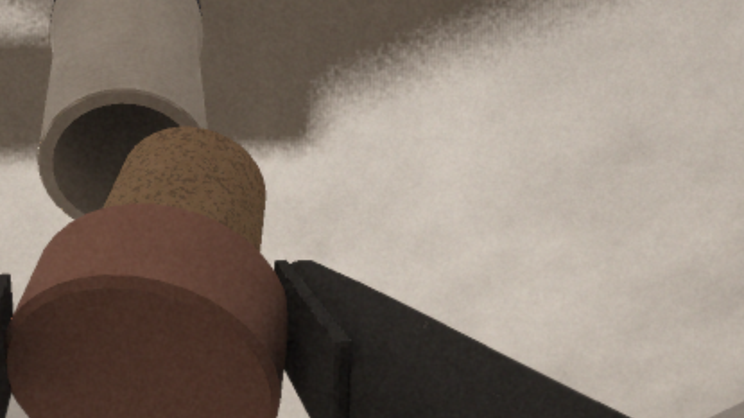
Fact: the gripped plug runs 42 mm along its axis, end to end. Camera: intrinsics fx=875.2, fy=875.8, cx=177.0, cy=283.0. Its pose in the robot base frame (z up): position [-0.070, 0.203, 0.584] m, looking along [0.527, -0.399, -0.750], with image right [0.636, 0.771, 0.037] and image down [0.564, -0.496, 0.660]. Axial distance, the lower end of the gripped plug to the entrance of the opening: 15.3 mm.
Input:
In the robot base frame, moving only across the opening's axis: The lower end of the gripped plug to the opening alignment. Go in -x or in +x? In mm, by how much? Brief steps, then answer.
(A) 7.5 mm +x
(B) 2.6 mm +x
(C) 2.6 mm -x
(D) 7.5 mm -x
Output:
Move right ≈ -10.8 mm, along [0.63, 0.78, 0.00]
Move away from the camera ≈ 5.4 mm, along [0.78, -0.63, 0.00]
x: -10.8 × 0.63 + 5.4 × 0.78 = -2.6 mm
=> C

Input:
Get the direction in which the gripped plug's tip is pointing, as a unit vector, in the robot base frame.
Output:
[0.15, 0.15, -0.98]

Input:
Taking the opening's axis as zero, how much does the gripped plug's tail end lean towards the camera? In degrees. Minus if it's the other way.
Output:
1

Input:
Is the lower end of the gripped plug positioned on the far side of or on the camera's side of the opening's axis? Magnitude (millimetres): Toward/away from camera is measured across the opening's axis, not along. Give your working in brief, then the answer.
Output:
Tip at (192, 191), opening at (124, 167)
Gap along the axis ≈ 15.3 mm
Pushed straight in, it lands at (187, 138)
Its miss has a component of 27.1 px towards the camera
Scale that way ≈ 5.05 px/mm
Offset = 27.1 / 5.05 = 5.4 mm
=> camera's side, 5.4 mm

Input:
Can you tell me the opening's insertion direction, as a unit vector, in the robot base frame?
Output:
[0.00, 0.00, -1.00]

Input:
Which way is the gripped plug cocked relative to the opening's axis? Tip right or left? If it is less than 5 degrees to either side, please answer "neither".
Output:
right

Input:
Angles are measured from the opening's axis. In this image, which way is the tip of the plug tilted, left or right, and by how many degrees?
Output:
Right, 12 degrees

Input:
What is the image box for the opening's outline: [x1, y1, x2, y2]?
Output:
[52, 103, 196, 224]

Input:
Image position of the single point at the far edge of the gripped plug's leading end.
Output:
(192, 249)

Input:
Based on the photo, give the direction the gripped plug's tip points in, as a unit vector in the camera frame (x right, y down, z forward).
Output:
[0.17, -0.64, 0.75]

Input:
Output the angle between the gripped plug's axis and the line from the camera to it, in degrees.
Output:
35 degrees

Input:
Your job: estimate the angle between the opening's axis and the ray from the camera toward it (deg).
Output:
34 degrees

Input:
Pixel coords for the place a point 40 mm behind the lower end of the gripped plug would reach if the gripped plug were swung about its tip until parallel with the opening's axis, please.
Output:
(209, 387)
